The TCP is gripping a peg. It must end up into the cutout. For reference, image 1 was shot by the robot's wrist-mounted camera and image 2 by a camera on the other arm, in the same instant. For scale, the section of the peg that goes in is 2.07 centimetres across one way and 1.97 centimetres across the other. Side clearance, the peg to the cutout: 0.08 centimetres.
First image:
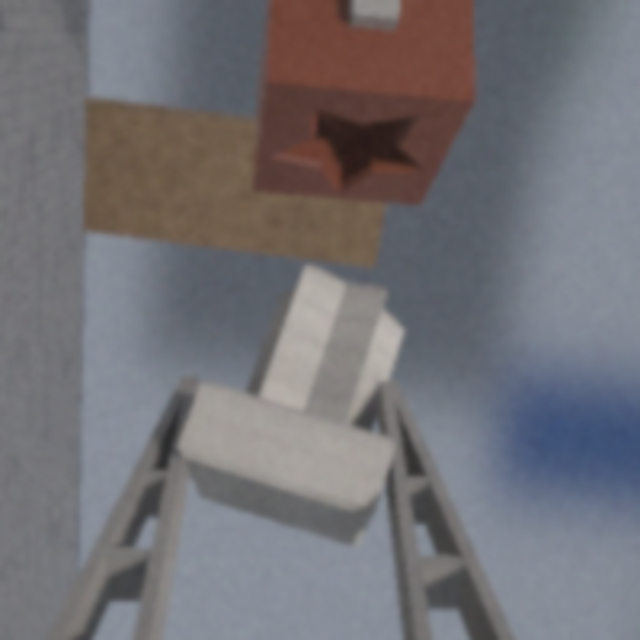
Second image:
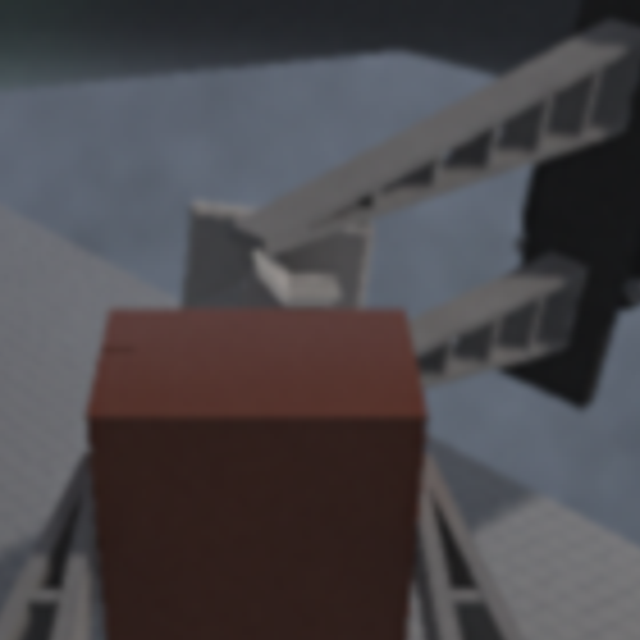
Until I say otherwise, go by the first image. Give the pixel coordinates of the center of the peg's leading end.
[345, 296]

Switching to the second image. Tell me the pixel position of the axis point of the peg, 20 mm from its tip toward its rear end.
[271, 314]

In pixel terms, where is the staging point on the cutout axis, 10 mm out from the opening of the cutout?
[257, 390]

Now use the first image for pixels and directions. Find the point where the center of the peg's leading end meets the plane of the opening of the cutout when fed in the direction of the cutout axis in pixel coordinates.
[349, 144]

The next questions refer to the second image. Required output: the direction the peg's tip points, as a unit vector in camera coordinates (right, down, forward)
[-0.01, 0.33, -0.94]

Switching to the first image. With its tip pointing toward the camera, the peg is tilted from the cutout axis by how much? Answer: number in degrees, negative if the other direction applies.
-3.7

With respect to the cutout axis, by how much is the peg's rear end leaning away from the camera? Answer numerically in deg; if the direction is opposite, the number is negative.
-3.7

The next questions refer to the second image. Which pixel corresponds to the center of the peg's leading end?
[270, 338]

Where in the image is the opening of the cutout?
[257, 431]

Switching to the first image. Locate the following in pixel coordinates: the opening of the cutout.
[353, 151]

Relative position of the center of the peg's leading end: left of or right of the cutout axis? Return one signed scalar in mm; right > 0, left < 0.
-0.7

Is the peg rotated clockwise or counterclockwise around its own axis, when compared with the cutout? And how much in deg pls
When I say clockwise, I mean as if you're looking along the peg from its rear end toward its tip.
6.3 deg counterclockwise

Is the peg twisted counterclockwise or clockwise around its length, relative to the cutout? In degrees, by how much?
6.3 deg counterclockwise

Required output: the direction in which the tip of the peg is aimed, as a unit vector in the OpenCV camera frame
[0.31, -0.92, 0.25]

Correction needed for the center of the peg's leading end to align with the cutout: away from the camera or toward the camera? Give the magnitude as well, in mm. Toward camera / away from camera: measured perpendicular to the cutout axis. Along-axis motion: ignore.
1.9 mm away

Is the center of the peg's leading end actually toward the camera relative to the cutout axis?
Yes

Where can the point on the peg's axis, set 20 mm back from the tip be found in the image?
[306, 411]

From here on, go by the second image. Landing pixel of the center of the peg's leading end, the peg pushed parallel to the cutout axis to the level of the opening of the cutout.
[271, 438]
